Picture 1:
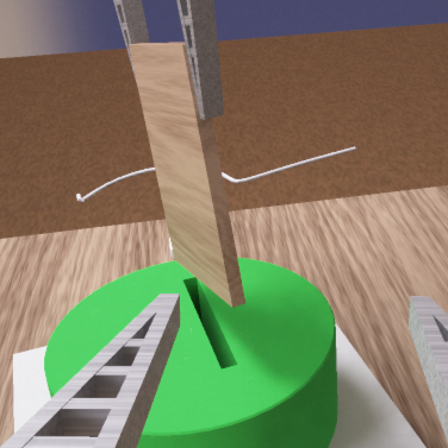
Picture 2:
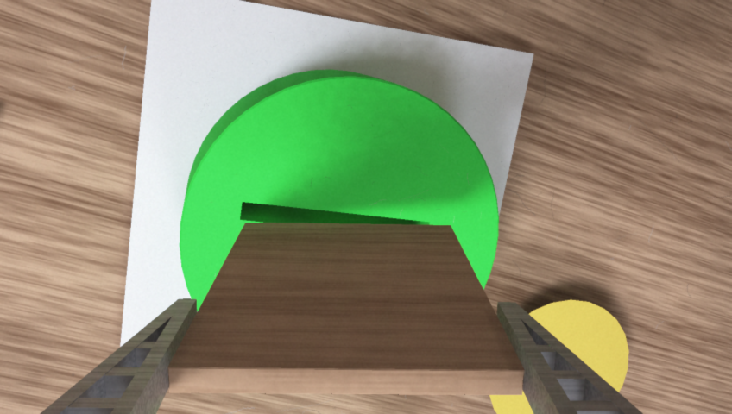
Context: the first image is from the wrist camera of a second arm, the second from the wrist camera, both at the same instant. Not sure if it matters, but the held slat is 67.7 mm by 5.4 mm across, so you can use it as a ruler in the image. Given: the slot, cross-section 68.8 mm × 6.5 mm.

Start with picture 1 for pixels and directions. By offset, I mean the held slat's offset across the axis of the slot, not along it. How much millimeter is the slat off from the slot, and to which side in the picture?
1.6 mm to the right
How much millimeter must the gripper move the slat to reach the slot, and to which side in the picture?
1.6 mm to the left
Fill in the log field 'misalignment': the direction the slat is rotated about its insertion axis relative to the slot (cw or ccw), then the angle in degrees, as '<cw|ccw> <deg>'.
ccw 8
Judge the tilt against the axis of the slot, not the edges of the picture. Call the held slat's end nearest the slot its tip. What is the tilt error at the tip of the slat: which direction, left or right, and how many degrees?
Right, 4°
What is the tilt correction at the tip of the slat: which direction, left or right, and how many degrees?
Left, 4°
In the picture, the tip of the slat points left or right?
right
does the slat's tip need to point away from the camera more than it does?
yes
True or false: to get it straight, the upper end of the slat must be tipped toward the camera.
True
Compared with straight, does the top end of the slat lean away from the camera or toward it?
away
